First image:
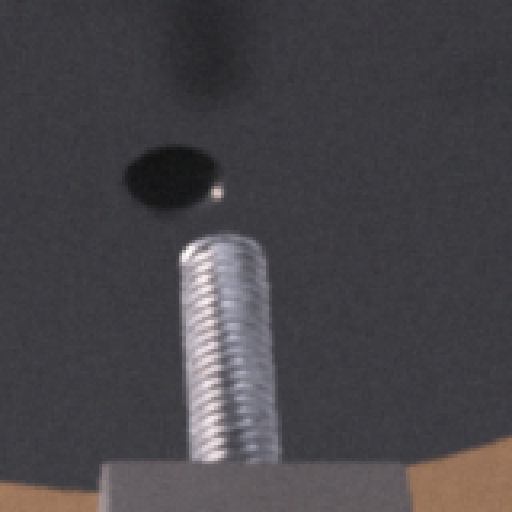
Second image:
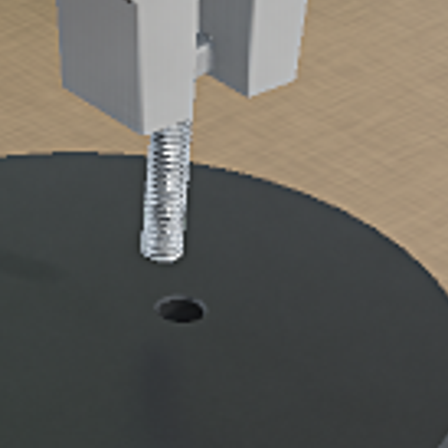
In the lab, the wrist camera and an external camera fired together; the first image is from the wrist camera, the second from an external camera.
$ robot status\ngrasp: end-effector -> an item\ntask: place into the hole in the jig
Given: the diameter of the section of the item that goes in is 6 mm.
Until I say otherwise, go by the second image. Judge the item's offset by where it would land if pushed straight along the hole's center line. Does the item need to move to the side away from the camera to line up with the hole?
No
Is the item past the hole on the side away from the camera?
Yes
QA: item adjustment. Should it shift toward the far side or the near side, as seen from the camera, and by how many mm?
Near side, 1.1 mm
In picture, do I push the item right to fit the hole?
Yes
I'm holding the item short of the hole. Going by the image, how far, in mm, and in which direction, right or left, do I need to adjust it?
3.3 mm, right
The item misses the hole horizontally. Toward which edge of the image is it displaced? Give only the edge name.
left
